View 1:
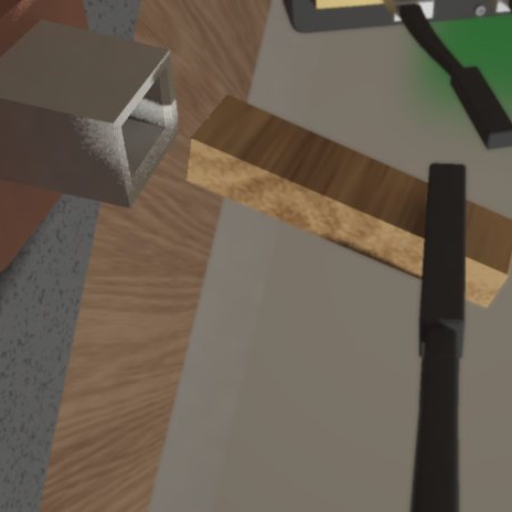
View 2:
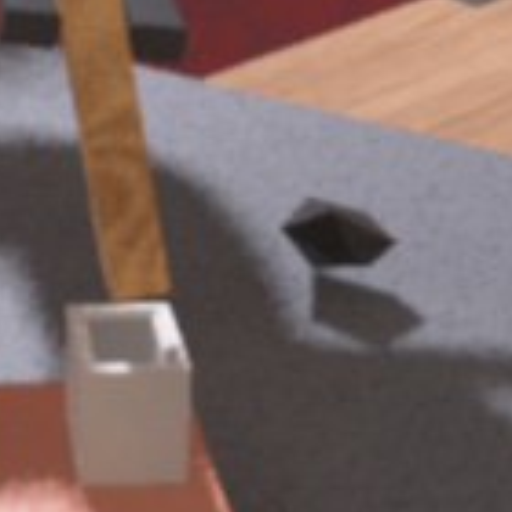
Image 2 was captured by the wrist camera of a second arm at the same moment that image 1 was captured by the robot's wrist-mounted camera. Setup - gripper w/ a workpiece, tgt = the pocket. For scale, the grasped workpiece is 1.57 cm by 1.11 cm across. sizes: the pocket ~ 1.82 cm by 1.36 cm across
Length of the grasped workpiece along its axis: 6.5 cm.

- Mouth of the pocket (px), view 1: [150, 128]
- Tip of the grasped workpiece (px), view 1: [206, 136]
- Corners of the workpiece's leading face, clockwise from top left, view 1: [227, 94], [220, 135], [185, 180], [190, 137]
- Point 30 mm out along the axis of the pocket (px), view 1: [297, 162]
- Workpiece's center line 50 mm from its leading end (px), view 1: [437, 236]
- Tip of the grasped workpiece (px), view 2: [135, 281]
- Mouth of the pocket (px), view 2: [125, 336]
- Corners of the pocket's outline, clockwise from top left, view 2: [85, 314], [152, 312], [168, 359], [97, 361]
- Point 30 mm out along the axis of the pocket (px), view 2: [128, 199]
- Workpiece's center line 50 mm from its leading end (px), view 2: [93, 37]
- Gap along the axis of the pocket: 12 mm
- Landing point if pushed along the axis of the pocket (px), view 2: [134, 333]
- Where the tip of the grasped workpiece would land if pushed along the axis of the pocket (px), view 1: [147, 123]
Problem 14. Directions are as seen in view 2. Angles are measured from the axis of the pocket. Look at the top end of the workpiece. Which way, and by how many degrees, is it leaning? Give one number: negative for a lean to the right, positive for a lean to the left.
+10°
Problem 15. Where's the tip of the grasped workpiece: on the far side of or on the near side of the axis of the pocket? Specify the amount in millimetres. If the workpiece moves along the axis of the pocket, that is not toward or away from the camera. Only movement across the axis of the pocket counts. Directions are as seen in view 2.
Far side, 1 mm
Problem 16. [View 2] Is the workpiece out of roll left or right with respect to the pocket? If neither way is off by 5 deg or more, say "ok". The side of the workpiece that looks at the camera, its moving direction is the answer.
ok
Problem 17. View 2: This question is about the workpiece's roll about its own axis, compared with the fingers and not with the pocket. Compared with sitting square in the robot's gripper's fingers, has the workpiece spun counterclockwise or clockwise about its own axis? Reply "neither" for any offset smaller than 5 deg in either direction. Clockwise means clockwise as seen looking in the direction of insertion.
neither
